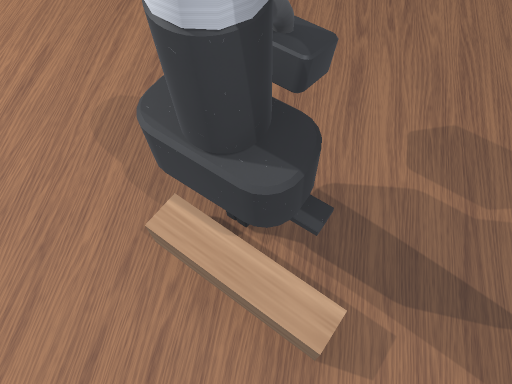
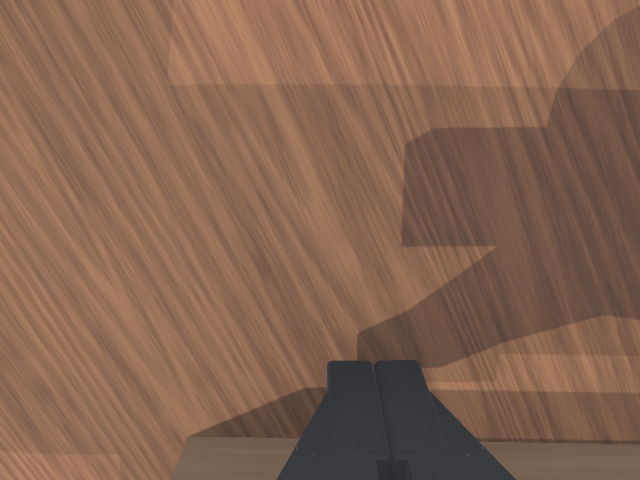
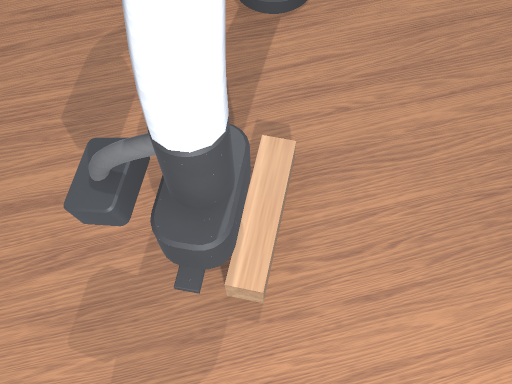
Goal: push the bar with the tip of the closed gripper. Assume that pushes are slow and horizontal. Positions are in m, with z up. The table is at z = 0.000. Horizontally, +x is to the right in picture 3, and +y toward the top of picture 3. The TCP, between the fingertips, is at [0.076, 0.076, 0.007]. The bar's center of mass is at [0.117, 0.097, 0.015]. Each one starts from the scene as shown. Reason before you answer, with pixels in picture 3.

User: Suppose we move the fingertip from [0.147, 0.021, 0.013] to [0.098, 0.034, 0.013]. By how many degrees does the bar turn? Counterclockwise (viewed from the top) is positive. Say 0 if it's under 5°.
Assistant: Center of mass: [262, 215]
Path: [301, 303] to [240, 288]
Looking along the push, its line passes 0.066 m left of the center of mass.
Pushing on the left turns it clockwise.
Answer: -16

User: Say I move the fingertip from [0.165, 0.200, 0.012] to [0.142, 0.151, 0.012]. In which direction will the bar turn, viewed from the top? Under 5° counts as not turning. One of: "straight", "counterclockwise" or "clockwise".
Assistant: Center of mass: [262, 215]
Path: [312, 117] to [290, 162]
Looking along the push, its line passes 0.001 m left of the center of mass.
That leaves almost no lever to turn it.
Answer: straight

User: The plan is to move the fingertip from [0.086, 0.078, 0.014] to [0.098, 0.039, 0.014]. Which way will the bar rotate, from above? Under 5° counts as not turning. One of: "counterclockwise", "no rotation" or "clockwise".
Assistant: Center of mass: [262, 215]
Path: [226, 237] to [240, 281]
Looking along the push, its line passes 0.036 m right of the center of mass.
Pushing on the right turns it counterclockwise.
Answer: counterclockwise

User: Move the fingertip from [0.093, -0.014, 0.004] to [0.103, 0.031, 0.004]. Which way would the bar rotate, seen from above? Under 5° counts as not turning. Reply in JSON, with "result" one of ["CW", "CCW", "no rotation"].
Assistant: Center of mass: [262, 215]
Path: [233, 349] to [246, 294]
The line of the push goes through the center of mass.
That leaves almost no lever to turn it.
Answer: {"result": "no rotation"}
